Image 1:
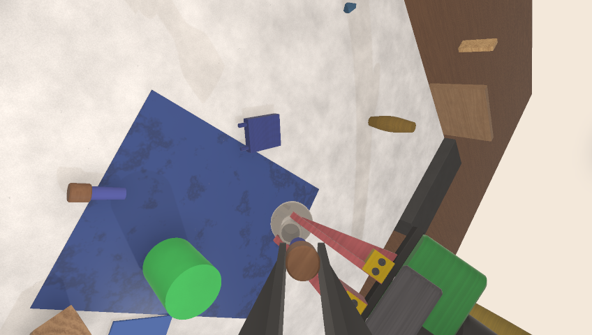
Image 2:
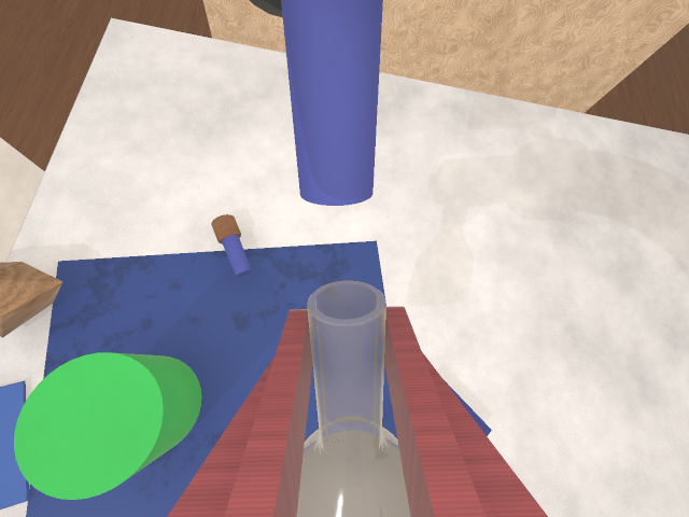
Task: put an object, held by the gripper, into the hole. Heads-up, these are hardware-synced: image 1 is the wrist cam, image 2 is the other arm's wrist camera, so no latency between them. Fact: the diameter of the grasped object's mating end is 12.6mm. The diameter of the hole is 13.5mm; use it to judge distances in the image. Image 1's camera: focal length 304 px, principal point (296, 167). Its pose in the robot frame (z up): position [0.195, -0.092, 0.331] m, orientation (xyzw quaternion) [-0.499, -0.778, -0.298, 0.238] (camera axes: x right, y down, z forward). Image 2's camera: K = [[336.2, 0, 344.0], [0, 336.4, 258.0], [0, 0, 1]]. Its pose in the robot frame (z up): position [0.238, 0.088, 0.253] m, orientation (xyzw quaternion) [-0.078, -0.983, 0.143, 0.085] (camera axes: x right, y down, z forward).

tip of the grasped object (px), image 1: (298, 246)
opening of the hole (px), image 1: (290, 232)
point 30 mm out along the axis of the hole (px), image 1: (289, 239)
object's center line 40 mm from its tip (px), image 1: (302, 261)
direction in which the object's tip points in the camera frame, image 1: [-0.04, 0.07, 1.00]
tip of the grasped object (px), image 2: (336, 192)
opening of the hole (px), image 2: (346, 299)
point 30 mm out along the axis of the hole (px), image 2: (342, 157)
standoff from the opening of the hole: 25.9 mm
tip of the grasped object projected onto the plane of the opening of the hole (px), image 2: (341, 321)
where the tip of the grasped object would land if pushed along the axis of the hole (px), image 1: (298, 240)
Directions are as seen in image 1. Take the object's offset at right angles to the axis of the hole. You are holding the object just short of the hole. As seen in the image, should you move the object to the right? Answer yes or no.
No
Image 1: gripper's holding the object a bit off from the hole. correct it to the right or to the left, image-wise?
to the left
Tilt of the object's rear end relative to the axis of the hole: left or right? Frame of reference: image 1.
right
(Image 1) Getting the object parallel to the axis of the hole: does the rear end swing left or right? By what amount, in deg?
left, 3 deg
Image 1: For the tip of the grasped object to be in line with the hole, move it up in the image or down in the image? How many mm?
up, 5.2 mm
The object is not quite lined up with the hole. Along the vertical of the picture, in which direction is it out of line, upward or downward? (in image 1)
Downward
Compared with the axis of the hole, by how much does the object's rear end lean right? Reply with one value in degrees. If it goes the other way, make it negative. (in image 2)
1
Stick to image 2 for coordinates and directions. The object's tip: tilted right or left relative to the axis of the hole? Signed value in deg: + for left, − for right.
1
